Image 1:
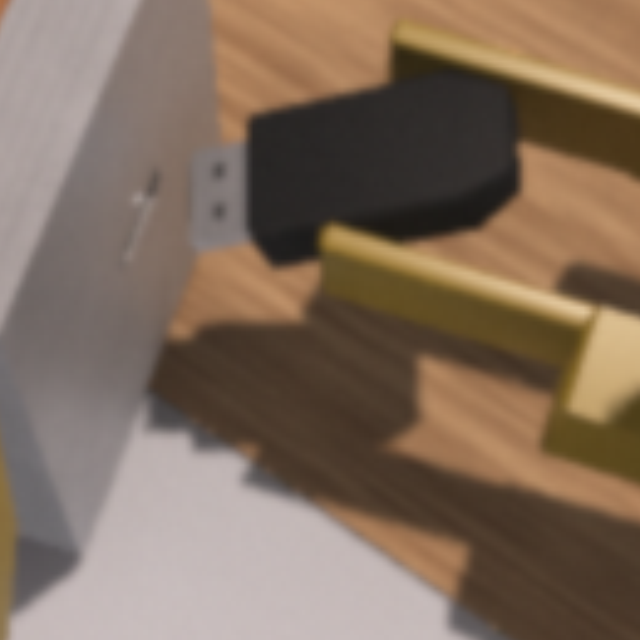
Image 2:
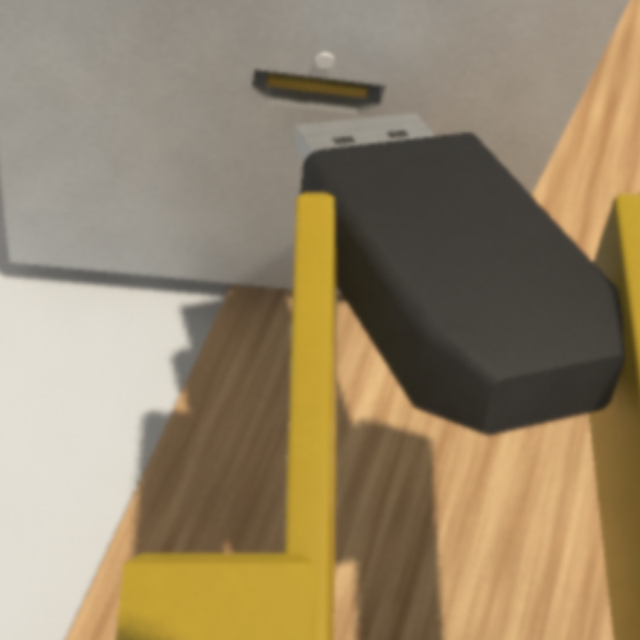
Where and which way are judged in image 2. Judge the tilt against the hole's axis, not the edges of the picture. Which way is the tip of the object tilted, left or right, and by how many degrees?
Left, 22 degrees
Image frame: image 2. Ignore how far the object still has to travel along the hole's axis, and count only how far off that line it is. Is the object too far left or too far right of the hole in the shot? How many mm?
Right, 4 mm
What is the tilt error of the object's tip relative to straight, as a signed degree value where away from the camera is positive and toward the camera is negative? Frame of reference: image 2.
+17°
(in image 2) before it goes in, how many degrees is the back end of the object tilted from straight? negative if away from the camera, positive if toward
+17°
